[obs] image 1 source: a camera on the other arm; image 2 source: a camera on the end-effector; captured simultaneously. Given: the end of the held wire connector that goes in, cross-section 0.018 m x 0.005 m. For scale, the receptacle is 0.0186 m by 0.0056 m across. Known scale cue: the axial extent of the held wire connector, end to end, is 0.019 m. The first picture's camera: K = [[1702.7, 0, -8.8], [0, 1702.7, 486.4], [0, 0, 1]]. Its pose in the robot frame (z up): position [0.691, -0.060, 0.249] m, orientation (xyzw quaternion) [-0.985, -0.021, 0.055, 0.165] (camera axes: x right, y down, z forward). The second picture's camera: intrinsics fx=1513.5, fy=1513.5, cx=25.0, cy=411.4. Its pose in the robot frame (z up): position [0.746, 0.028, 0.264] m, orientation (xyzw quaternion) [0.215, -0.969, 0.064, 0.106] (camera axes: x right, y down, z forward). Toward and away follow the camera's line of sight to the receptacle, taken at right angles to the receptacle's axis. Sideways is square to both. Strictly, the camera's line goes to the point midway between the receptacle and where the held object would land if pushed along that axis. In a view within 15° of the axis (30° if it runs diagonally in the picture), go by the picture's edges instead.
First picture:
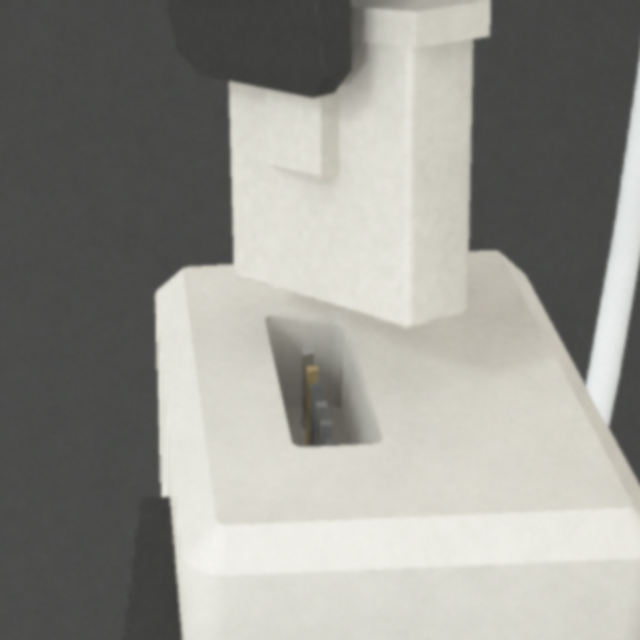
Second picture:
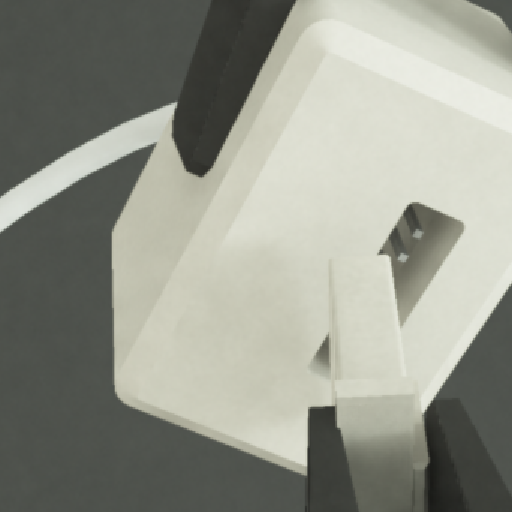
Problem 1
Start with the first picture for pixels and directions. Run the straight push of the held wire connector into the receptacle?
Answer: No. Tilt the held wire connector's tail end 2 deg right and 10 deg closer to the camera, pivoting on its leading end. Turn it 31 deg clockwise, as seen from its tail end. Move the held wire connector 0.001 m left and 0.003 m closer to the camera. Then guide it straight in.
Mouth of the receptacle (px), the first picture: (319, 374)
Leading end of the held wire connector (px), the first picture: (344, 294)
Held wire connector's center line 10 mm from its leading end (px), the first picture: (343, 141)
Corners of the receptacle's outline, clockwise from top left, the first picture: (263, 315), (343, 311), (384, 443), (292, 448)
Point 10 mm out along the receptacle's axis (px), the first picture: (323, 233)
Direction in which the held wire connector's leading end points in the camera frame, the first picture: [0.08, 0.93, 0.36]
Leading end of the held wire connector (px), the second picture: (359, 340)
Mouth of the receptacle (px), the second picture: (383, 300)
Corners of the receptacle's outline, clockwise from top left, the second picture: (411, 198), (468, 223), (358, 394), (304, 372)
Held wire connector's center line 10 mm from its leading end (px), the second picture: (367, 417)
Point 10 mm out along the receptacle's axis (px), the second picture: (403, 356)
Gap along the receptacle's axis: 0.005 m
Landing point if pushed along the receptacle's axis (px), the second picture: (351, 315)
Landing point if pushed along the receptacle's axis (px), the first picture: (342, 356)
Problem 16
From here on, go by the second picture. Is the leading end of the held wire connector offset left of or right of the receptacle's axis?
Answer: Left
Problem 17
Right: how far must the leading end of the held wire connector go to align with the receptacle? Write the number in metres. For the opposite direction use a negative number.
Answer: 0.003
